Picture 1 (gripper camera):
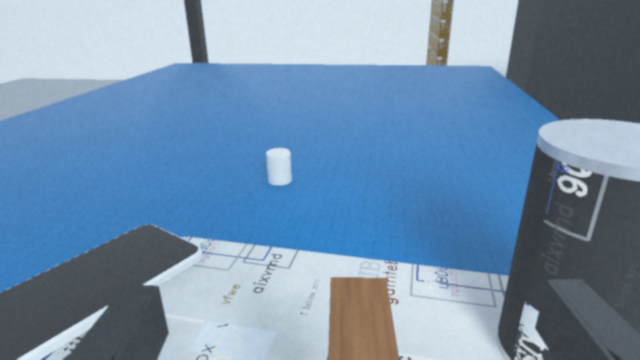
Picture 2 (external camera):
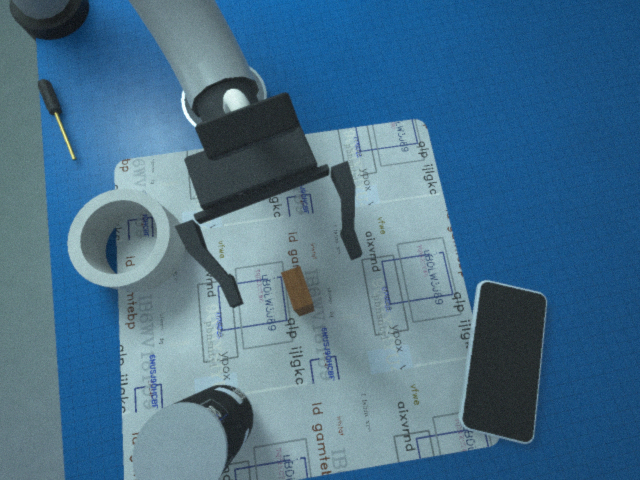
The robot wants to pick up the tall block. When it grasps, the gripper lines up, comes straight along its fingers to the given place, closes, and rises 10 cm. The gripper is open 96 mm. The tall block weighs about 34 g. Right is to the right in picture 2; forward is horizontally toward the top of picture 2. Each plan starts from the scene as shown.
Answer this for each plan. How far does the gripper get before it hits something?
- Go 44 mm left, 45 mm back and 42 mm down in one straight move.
About 56 mm
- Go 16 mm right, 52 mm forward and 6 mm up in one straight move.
All the way
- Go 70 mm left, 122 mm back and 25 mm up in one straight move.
About 86 mm
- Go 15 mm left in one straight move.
All the way
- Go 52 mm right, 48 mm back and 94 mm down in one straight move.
About 102 mm
